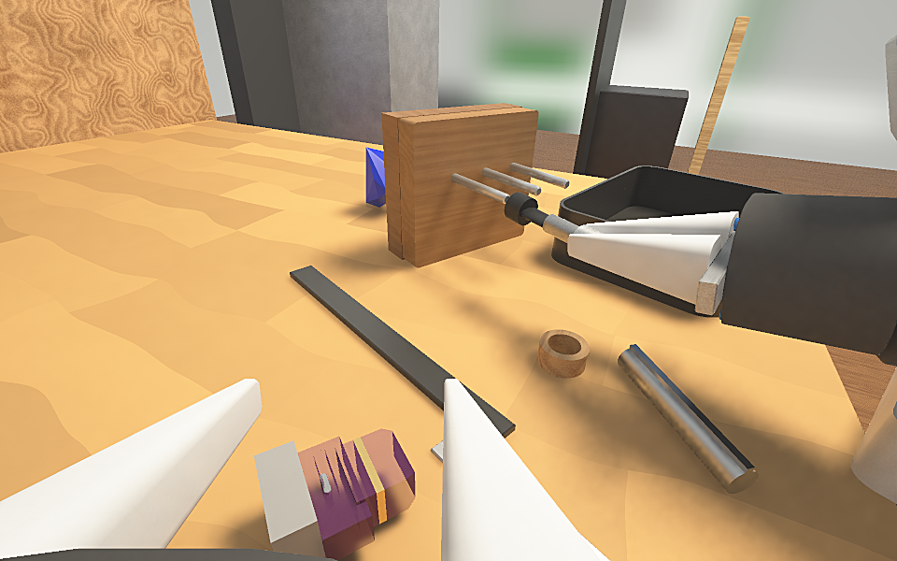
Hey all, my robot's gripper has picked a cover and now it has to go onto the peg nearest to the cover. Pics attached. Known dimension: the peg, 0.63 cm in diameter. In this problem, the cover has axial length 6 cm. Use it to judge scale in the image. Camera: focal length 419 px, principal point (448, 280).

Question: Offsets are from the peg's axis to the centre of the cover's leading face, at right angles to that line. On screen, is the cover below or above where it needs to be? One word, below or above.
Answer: below
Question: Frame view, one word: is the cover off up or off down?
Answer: down
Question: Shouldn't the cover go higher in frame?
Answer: Yes
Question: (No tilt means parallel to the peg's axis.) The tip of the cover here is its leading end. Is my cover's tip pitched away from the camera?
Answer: No.
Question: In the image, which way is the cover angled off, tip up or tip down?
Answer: Tip up
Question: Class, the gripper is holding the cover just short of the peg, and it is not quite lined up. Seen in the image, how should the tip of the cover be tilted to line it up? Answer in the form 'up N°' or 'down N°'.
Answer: down 3°
